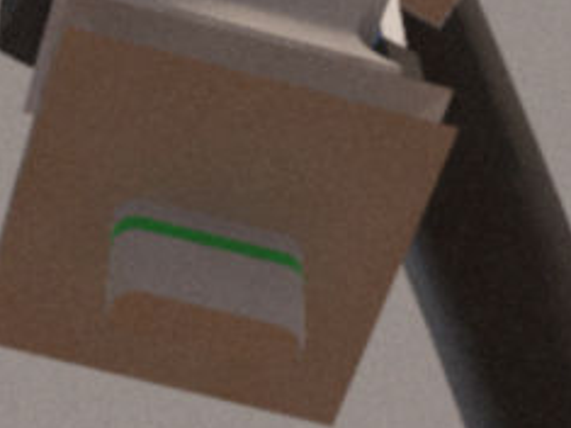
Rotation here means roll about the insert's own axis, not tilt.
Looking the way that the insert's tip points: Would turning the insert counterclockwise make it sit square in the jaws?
yes

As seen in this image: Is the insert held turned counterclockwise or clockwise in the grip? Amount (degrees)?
15° counterclockwise

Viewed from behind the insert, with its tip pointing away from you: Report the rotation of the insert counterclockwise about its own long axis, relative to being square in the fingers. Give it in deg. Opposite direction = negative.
-15

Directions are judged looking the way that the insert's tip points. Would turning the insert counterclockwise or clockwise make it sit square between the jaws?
counterclockwise
